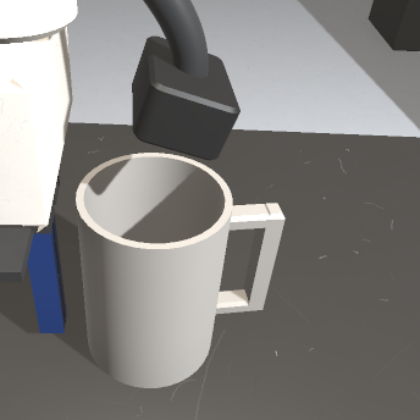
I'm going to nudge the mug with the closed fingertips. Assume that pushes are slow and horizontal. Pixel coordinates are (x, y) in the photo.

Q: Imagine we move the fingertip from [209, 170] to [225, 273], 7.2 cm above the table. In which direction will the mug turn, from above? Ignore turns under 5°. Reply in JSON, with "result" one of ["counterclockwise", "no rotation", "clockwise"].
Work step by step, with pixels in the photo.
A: In the photo, it goes mostly down.
The center of mass is at [163, 280]. Projected to the push's height, it's at [166, 241].
The push's line passes right of the center of mass.
Pushing down, right of the center of mass, turns it clockwise.
Answer: {"result": "clockwise"}
